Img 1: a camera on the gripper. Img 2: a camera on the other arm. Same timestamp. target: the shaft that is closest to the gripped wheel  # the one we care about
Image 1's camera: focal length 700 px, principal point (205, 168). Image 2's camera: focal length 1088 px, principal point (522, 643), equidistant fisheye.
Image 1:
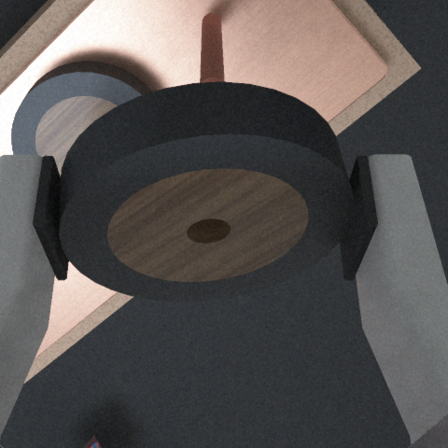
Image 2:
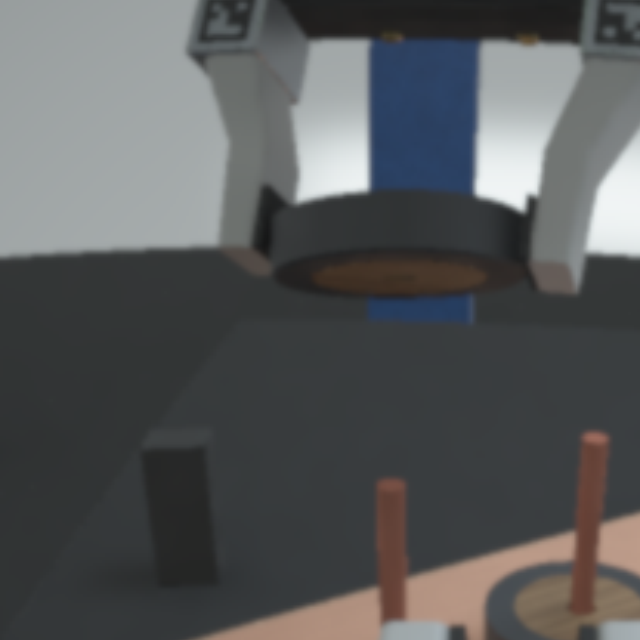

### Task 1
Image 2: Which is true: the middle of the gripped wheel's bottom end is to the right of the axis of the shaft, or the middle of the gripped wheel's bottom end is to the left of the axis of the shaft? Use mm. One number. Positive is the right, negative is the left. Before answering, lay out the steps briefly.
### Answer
Leading end at (399, 278), shaft at (390, 484)
Gap along the axis ≈ 48.3 mm
Pushed straight on, it lands at (400, 485)
Its miss has a component of 9.6 px to the right
Scale that way ≈ 4.41 px/mm
Offset = 9.6 / 4.41 = 2.2 mm
=> 2.2
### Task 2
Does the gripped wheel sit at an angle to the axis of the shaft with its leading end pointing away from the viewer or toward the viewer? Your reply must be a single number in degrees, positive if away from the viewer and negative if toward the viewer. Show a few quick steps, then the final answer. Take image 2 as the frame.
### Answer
If it were straight, the gripped wheel would be seen about 76° from end-on
It's seen about 101° from end-on
Its back end leans 101 - 76 = 25° away from the viewer, so its leading end points toward the viewer
=> -25
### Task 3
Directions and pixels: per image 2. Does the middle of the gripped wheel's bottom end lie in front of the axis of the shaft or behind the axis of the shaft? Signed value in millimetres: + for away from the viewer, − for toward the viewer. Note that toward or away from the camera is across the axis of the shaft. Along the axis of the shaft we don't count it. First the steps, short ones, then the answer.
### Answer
Image 2: leading end at (399, 278), shaft at (390, 484)
Image 1: leading end at (201, 178), shaft at (212, 89)
Let g be the gap along the axis, d the offset away from image 2's camera, and s the offset to the right in image 2
s ≈ 2.2 mm
In image 2 it looks 43.4 mm out along the axis: 0.9 g + 0.43 d = 43.4
In image 1 it looks 17.1 mm out along the axis: 0.35 g + 0.9 d + 0.24 s = 17.1
Solving: g = 48.4 mm, d = -0.4 mm
=> -0.4
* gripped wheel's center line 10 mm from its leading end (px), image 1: (207, 221)
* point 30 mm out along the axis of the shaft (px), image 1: (212, 138)
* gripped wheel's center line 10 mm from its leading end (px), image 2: (400, 232)
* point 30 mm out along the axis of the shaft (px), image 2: (389, 359)
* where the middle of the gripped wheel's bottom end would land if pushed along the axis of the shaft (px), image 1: (203, 89)
